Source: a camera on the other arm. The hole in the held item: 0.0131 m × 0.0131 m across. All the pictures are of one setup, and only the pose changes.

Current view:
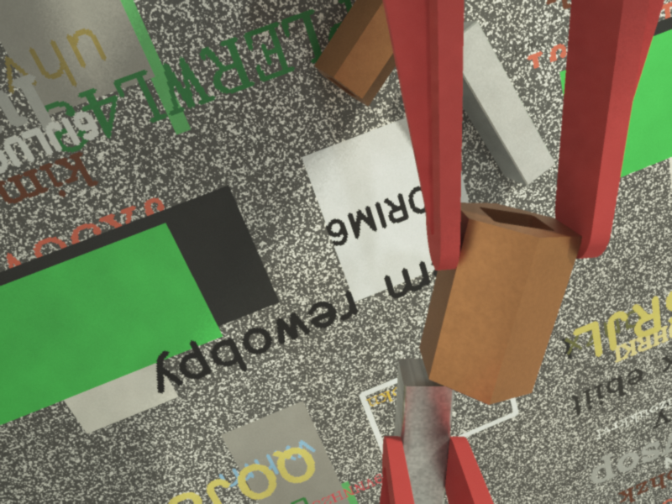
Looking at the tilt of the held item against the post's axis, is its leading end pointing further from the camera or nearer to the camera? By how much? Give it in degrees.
2.6° nearer
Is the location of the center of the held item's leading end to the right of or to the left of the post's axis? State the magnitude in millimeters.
11.3 mm right
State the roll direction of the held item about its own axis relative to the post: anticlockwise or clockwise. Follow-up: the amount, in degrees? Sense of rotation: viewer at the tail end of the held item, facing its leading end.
0.0°
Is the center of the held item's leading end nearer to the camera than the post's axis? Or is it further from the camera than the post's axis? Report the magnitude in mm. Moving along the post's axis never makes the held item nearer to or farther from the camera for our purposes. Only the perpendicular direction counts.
2.7 mm nearer
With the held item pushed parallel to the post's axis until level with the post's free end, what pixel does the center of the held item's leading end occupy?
(470, 384)

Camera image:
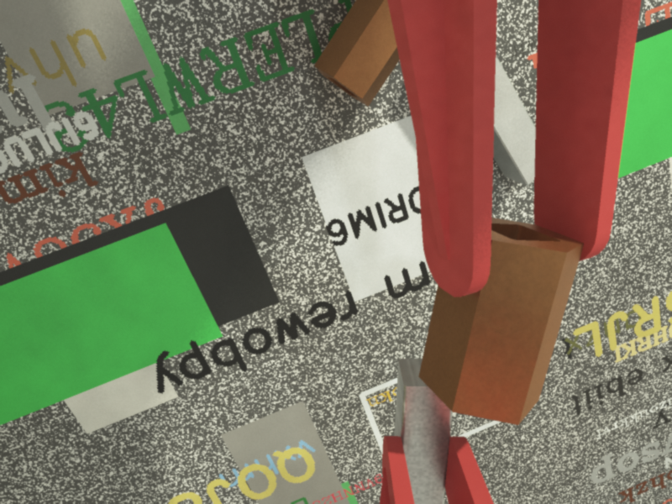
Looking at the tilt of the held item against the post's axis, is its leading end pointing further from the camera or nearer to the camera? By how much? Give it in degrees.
4.5° nearer
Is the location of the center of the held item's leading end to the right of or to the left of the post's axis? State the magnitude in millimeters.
12.8 mm right
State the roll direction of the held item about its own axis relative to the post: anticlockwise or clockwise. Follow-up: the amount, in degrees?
21.5° anticlockwise
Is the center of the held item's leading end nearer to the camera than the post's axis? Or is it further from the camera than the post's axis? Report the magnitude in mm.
7.2 mm nearer
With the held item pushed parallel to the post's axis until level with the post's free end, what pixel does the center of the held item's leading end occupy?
(477, 396)

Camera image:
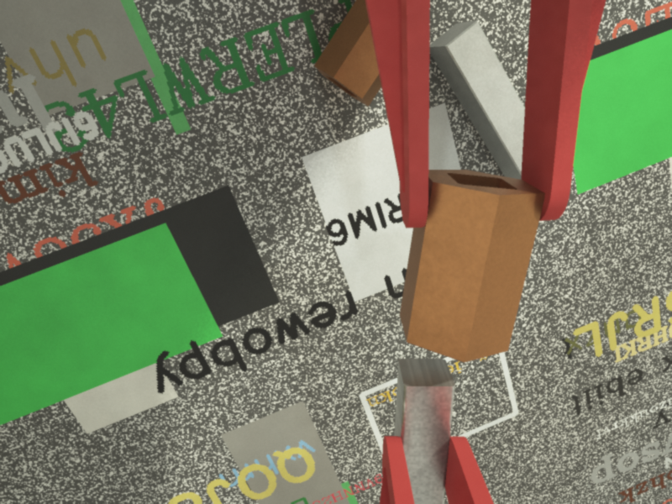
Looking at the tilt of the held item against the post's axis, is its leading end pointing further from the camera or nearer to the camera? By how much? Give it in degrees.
1.2° nearer
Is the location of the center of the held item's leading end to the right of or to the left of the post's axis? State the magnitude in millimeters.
5.5 mm right
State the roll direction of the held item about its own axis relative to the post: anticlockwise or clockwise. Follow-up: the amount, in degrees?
0.0°
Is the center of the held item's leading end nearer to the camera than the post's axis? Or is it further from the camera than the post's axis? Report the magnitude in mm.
2.2 mm further
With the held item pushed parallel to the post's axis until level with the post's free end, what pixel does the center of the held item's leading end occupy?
(447, 370)

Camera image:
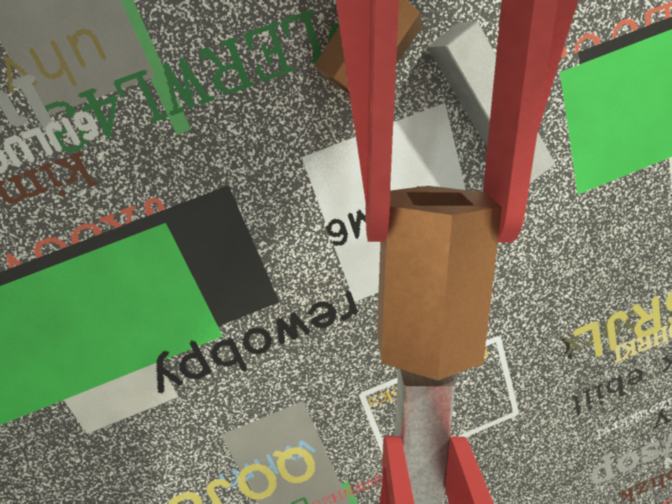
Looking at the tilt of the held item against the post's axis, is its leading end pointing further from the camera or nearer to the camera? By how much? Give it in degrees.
0.0°
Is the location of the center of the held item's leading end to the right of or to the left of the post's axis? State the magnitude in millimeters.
0.0 mm
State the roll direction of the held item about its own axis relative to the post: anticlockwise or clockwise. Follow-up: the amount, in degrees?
0.0°
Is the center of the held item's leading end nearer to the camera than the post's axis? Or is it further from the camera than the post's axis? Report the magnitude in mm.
0.0 mm
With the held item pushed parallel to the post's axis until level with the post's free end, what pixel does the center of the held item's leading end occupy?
(425, 371)

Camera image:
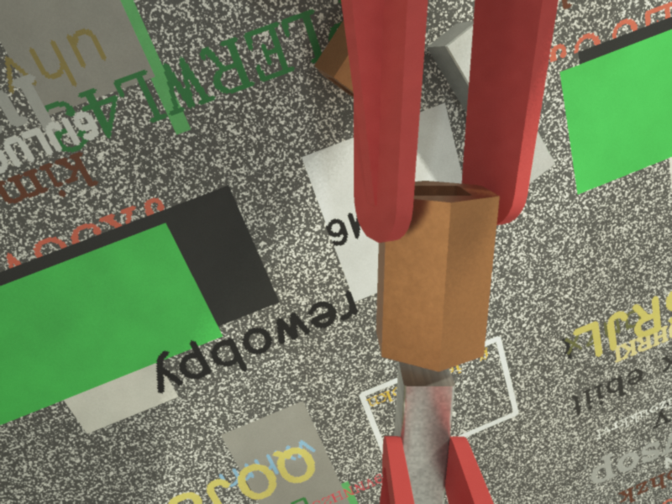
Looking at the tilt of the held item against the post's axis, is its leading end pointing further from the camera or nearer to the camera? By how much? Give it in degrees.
2.3° nearer
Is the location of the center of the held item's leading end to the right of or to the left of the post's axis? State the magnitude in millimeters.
0.2 mm left
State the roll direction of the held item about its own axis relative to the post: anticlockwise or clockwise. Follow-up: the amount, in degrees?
0.9° anticlockwise
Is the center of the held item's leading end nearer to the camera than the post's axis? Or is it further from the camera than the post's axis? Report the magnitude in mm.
0.0 mm
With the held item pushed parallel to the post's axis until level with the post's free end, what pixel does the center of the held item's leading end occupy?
(425, 371)

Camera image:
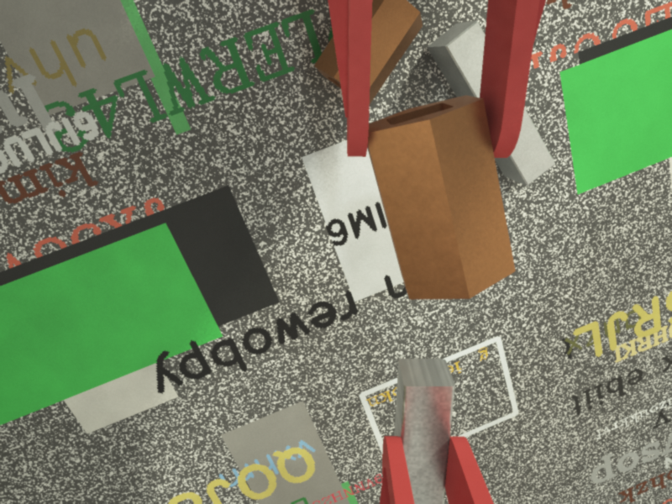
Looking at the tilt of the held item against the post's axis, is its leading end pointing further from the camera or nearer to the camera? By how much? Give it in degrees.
4.1° further
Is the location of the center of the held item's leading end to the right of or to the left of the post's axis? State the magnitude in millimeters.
5.2 mm right
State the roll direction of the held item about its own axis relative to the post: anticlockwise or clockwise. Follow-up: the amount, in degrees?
0.0°
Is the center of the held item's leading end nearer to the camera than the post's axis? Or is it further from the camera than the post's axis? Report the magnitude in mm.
1.2 mm further
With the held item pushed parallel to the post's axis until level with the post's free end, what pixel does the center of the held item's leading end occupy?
(446, 372)

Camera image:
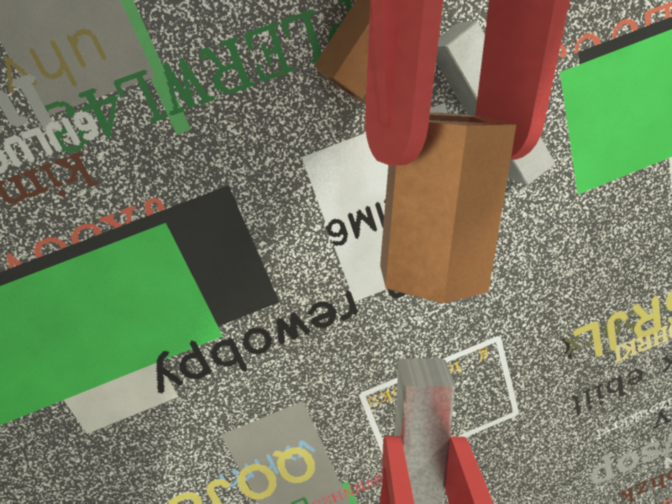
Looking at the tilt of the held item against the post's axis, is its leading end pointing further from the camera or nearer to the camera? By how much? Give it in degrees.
0.5° further
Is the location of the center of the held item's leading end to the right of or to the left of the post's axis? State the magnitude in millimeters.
0.3 mm left
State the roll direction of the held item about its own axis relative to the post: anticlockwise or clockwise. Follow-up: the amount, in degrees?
0.5° anticlockwise
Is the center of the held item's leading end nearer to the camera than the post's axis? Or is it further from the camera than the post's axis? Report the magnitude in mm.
4.0 mm further
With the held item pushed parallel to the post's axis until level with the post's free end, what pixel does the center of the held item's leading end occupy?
(425, 363)

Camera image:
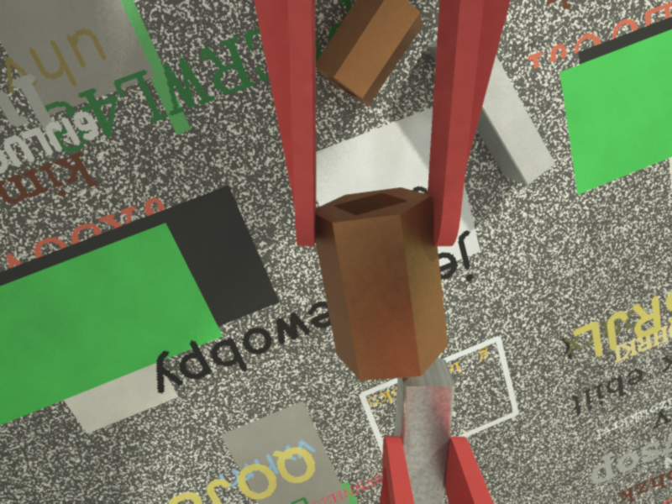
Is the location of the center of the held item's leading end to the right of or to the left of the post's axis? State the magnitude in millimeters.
8.9 mm left
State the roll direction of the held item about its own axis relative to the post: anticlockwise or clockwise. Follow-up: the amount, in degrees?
22.6° anticlockwise
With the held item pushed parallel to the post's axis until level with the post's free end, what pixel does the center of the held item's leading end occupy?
(390, 371)
